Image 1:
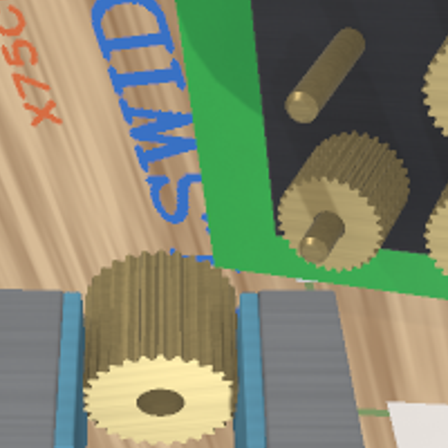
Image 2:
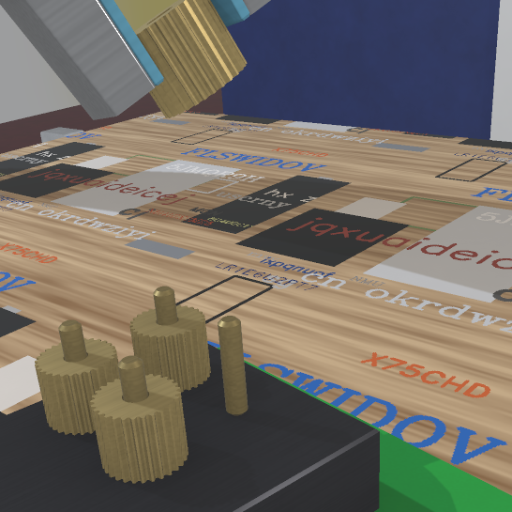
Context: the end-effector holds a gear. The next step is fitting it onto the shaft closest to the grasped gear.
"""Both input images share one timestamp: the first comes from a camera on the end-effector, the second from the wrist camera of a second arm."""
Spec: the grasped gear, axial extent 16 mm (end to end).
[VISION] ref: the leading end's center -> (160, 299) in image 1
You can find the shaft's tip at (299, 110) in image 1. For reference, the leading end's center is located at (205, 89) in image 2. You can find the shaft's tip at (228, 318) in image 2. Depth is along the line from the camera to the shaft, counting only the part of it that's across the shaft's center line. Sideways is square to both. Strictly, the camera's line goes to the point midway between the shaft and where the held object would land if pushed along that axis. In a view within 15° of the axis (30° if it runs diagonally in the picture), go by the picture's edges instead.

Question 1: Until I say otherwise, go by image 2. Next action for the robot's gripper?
Tilt the gear's tail end 28° right, pivoting on its leading end. Shift the gear 1.0 mm toward the camera. Then slide it straight on.
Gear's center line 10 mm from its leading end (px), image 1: (160, 362)
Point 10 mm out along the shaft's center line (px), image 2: (225, 278)
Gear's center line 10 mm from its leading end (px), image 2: (177, 44)
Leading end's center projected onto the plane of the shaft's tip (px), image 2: (226, 317)
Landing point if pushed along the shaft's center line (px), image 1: (298, 116)

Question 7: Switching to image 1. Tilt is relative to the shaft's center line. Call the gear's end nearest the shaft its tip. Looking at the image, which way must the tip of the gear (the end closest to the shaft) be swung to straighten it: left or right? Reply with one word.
right
